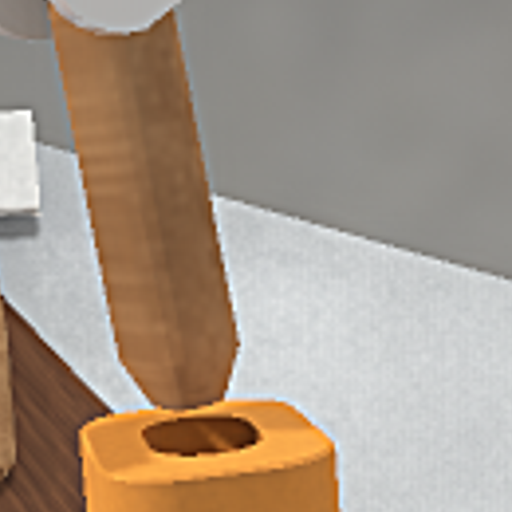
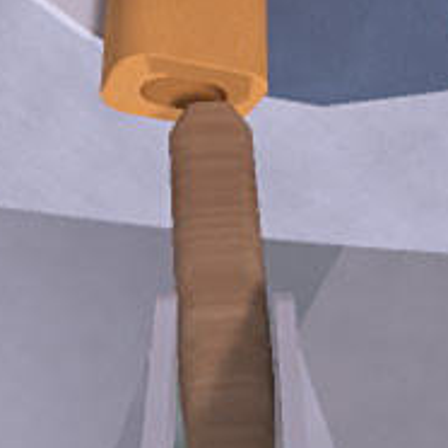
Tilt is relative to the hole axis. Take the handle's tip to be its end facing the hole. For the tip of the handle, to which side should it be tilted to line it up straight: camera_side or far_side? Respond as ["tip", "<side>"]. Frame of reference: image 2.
["tip", "camera_side"]
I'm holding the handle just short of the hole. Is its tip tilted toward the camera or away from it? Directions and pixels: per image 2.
Away from the camera.
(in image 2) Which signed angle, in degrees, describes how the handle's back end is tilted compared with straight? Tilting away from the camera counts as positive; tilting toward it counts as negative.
-5.6°
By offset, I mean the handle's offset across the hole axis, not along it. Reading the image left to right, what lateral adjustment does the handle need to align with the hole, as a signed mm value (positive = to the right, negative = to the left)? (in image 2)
-3.6 mm
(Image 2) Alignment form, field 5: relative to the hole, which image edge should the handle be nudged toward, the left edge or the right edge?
Left edge
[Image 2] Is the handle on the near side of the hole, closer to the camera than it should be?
No
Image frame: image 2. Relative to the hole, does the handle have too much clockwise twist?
No.
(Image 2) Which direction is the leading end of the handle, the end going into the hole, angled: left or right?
left
